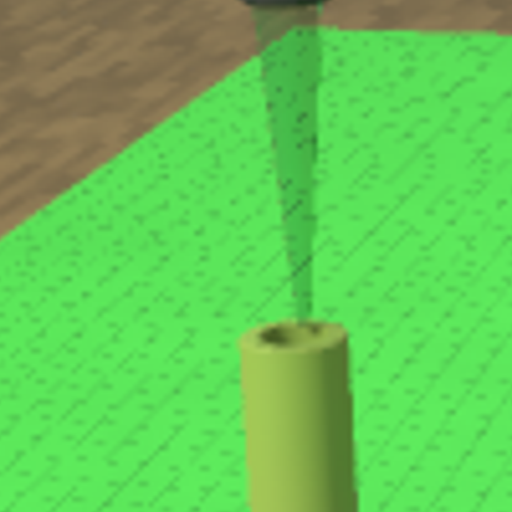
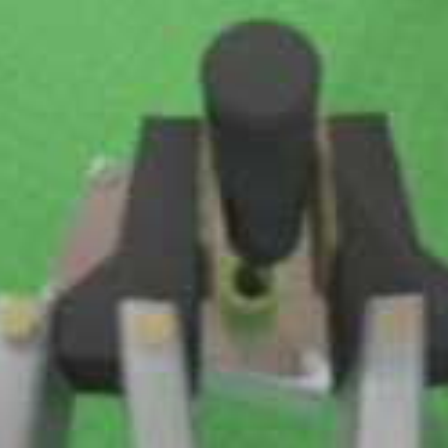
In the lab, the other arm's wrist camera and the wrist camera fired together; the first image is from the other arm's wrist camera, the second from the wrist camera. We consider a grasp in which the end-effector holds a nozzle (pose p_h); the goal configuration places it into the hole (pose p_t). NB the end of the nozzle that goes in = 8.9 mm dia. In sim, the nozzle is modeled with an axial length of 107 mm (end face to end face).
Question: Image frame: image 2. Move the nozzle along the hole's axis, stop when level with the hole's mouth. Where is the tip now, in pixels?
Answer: (264, 286)

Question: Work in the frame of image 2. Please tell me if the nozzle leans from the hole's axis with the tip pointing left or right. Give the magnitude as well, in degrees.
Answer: 2.9° right

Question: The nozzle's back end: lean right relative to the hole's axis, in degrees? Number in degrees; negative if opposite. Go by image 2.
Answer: -2.9

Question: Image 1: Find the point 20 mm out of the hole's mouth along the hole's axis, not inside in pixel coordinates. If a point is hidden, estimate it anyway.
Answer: (284, 186)

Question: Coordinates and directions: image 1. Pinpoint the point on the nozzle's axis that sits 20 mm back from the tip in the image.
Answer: (296, 181)

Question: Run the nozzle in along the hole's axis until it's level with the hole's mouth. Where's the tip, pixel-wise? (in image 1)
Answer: (304, 327)

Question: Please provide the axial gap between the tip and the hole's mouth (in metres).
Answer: 0.0002

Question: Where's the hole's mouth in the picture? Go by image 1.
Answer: (293, 334)

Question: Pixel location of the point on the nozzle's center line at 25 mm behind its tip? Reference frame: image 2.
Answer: (264, 259)

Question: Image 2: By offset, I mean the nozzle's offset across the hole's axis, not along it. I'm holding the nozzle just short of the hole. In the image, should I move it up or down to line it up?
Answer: up

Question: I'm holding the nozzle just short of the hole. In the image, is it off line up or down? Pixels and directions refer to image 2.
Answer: down

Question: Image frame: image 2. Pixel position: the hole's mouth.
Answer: (252, 279)

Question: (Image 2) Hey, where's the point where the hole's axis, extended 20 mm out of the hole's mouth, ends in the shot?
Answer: (256, 257)

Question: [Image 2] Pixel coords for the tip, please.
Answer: (264, 286)

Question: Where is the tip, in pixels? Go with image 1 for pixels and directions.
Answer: (303, 326)
